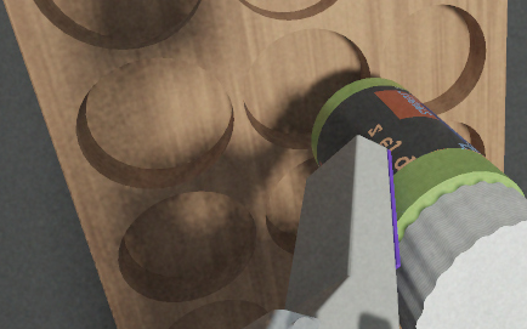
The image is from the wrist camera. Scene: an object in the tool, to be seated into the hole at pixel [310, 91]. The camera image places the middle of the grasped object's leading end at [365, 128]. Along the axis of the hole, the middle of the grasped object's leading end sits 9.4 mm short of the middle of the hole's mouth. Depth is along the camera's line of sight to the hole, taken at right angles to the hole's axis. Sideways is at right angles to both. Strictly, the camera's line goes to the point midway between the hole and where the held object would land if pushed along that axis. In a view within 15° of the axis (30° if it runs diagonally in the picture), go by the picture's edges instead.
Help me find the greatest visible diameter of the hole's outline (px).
132 px
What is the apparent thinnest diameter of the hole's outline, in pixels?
115 px
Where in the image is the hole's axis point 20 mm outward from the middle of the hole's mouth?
[325, 118]
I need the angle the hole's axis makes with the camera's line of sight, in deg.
28°
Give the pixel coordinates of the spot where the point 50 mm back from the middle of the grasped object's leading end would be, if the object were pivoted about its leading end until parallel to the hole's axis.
[440, 235]
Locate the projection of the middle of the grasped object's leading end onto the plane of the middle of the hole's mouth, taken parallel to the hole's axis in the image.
[355, 115]
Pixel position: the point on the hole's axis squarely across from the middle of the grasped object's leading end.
[317, 103]
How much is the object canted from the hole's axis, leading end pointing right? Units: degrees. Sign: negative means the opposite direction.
-1
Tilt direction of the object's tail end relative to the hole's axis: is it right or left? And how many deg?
right, 1°
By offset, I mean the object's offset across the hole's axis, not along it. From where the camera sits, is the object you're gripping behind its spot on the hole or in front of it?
Behind
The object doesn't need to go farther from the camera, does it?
No, it doesn't.
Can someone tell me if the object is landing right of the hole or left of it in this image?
It's landing right of it.
